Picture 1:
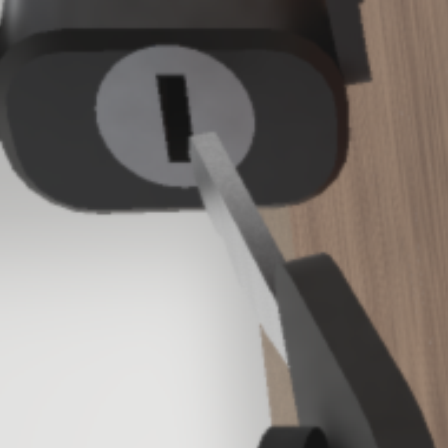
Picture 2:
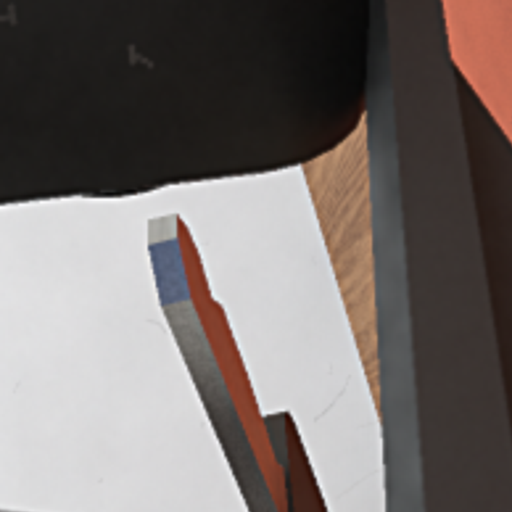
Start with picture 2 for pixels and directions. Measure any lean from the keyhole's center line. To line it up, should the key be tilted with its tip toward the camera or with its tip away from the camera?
Tilt it 3° with its tip toward the camera.

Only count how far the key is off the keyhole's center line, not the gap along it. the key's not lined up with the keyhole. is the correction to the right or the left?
to the left

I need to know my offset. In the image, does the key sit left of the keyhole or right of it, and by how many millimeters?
Right of it, 2.4 mm

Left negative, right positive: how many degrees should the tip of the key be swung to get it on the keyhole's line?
13°

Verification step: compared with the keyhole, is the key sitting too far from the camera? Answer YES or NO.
NO

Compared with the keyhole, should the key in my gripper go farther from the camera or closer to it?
It should go farther from the camera.
